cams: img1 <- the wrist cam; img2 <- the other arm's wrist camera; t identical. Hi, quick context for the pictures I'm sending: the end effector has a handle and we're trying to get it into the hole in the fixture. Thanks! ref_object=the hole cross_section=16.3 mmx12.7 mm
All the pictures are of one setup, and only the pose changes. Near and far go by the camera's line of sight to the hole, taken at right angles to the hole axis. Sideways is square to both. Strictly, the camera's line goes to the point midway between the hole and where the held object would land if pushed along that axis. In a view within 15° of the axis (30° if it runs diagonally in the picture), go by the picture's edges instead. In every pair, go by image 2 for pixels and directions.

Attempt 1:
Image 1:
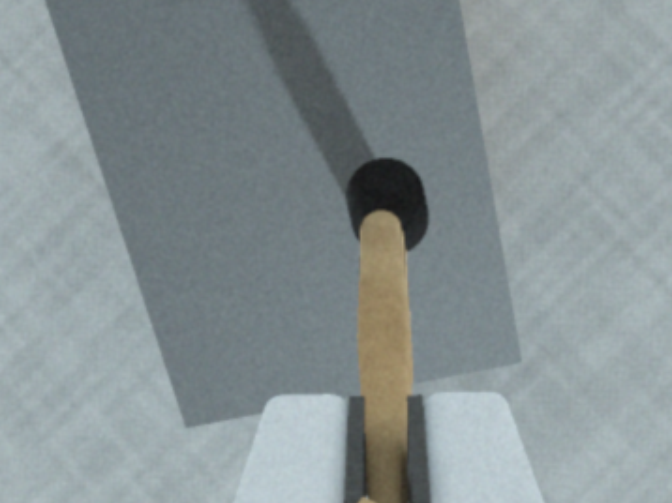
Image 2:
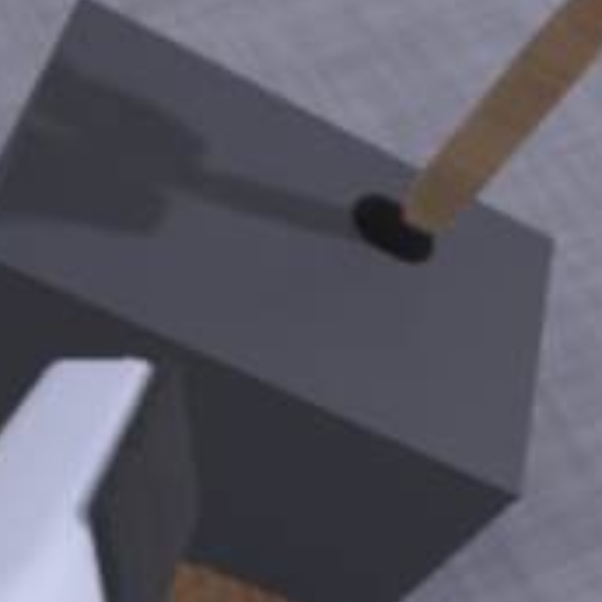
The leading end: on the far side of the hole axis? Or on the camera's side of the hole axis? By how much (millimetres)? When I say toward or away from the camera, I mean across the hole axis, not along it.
0.4 mm to the camera's side
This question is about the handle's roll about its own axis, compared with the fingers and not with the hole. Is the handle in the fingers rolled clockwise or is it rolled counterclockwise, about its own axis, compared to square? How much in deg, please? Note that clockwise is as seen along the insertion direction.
11° counterclockwise
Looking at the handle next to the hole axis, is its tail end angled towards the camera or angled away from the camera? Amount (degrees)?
0°
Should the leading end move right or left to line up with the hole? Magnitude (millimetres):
2.5 mm left
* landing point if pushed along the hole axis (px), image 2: [403, 238]
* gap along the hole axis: 5.6 mm

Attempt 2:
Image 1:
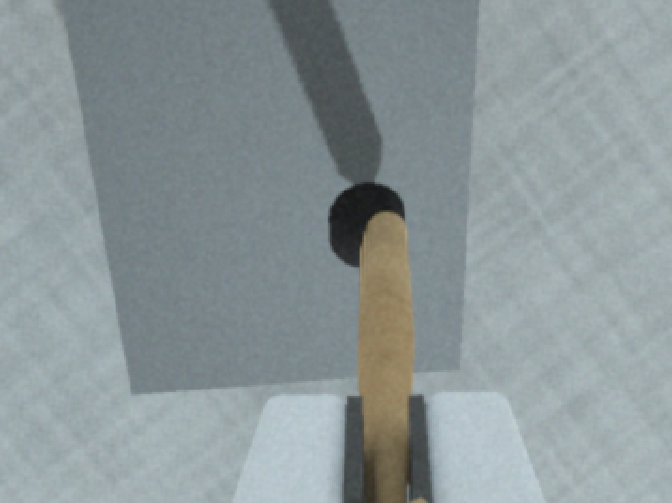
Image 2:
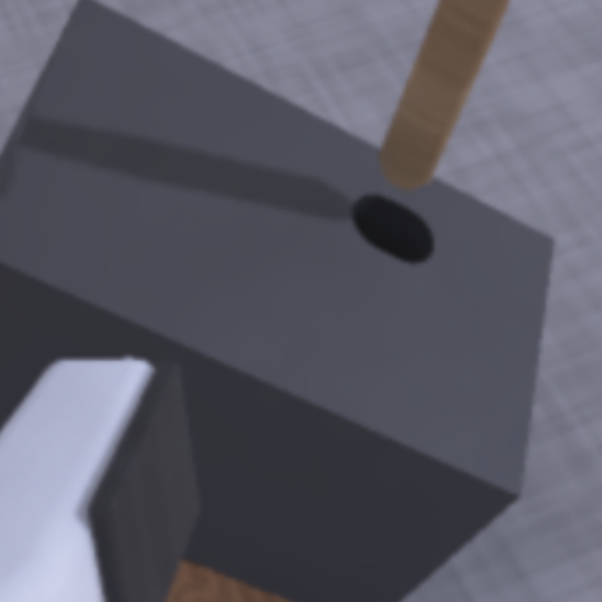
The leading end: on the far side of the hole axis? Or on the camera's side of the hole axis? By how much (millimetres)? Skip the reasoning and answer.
0.0 mm
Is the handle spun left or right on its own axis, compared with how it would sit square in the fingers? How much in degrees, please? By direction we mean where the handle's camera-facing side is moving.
16° left
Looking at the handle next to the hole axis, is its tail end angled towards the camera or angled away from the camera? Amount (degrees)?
10° towards
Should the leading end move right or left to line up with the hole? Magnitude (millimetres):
4.5 mm right
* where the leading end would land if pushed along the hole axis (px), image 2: [373, 211]
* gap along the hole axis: 9.8 mm
